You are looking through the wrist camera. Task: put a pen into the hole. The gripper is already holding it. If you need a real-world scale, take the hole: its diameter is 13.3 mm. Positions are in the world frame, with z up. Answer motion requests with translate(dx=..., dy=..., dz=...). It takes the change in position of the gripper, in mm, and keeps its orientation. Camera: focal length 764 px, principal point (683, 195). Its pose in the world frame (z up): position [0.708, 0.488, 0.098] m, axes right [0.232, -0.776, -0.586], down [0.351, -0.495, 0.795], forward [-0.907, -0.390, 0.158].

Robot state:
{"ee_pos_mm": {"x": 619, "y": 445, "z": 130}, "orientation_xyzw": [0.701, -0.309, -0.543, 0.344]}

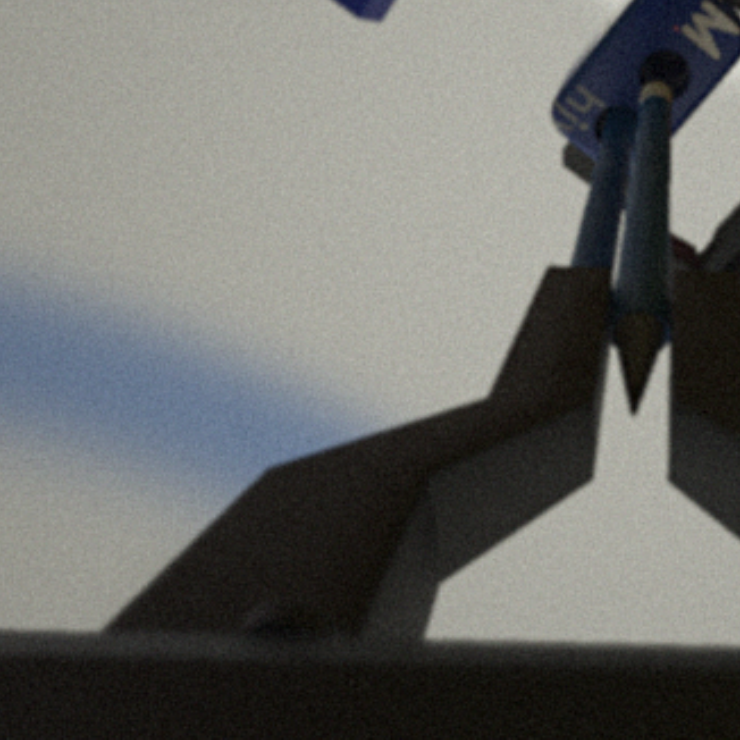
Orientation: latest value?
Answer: [0.701, -0.309, -0.543, 0.344]
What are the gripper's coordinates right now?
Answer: {"x": 619, "y": 445, "z": 130}
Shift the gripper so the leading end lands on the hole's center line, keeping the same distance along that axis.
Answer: translate(dx=1, dy=1, dz=-5)
